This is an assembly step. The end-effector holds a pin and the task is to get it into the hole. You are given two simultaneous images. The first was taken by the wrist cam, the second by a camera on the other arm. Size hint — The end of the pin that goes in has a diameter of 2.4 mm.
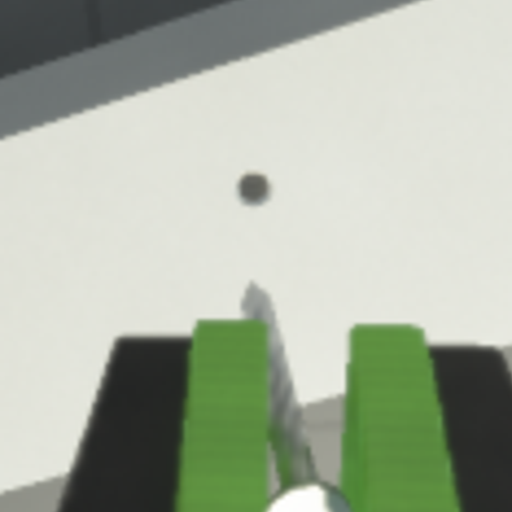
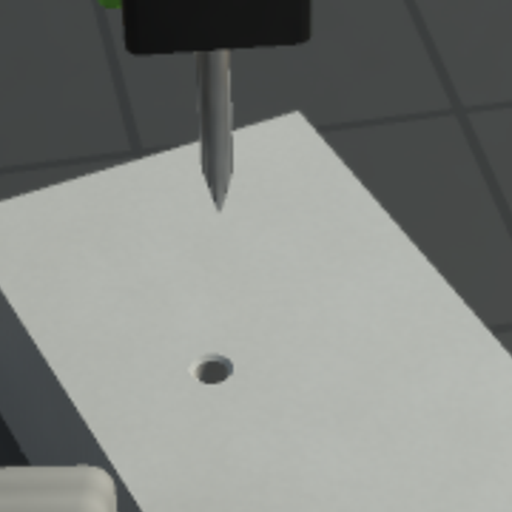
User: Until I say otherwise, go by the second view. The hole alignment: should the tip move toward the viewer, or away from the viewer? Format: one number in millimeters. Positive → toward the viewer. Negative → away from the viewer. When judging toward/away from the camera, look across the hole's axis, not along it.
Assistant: 0.1
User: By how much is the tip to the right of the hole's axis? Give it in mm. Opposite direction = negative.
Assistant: 1.1
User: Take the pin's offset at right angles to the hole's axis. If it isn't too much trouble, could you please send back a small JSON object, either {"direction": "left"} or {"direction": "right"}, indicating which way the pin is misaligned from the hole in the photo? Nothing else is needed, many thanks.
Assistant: {"direction": "right"}
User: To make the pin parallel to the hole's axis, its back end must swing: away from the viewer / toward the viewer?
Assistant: toward
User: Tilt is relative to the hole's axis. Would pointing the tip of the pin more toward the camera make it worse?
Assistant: Yes
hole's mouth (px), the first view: (253, 188)
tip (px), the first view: (251, 282)
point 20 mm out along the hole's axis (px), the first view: (250, 294)
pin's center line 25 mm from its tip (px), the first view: (293, 460)
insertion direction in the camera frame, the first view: [0.03, -0.42, 0.91]
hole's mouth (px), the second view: (211, 368)
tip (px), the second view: (219, 210)
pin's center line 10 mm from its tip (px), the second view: (213, 91)
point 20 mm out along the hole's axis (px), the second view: (202, 166)
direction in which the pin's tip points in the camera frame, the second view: [0.01, 0.81, 0.59]
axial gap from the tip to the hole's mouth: 15.8 mm
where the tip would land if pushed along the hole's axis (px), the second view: (225, 367)
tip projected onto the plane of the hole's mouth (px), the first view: (253, 200)
